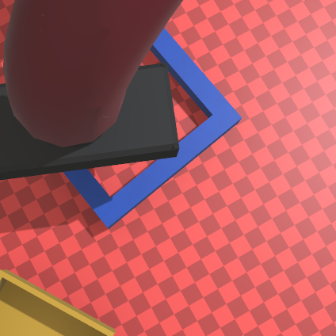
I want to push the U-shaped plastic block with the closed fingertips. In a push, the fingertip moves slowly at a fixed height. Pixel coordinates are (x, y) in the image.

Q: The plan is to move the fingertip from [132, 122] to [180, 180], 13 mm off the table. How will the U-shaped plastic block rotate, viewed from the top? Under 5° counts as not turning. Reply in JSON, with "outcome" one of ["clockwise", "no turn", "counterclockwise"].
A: {"outcome": "no turn"}
